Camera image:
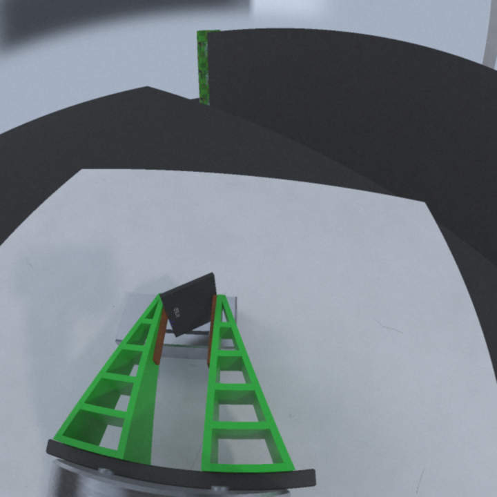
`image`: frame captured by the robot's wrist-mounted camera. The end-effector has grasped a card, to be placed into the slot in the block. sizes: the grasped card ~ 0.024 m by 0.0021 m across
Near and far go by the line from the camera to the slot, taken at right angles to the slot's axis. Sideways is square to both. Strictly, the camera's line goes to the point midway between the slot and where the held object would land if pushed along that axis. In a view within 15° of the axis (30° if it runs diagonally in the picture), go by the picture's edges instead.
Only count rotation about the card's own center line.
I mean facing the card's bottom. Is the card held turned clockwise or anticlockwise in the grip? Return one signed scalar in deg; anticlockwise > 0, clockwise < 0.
-32

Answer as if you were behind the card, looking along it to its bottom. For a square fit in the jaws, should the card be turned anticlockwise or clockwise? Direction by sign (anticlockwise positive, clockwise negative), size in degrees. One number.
-32

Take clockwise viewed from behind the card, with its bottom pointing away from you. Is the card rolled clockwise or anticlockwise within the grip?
Anticlockwise
